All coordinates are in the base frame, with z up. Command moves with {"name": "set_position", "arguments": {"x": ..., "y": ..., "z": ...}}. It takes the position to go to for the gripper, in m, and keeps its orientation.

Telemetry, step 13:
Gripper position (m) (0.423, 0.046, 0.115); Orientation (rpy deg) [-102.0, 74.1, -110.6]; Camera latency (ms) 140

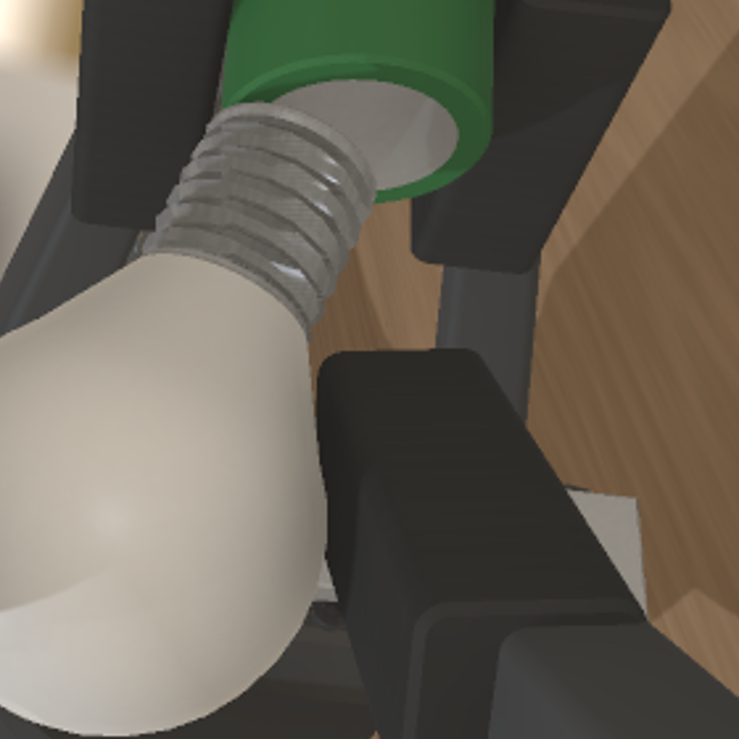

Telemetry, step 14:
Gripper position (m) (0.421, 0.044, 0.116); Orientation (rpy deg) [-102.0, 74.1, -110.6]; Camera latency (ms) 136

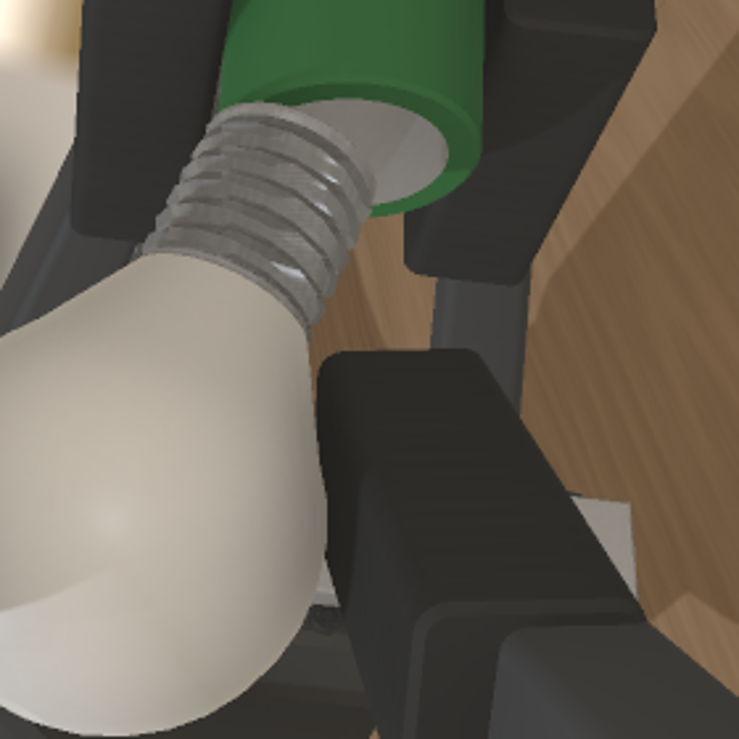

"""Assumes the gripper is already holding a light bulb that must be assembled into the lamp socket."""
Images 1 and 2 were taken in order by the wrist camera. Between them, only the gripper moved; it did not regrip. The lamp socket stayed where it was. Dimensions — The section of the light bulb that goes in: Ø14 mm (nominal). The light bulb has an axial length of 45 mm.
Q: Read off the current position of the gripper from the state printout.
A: (0.421, 0.044, 0.116)
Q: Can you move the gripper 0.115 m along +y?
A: {"name": "set_position", "arguments": {"x": 0.421, "y": 0.159, "z": 0.116}}
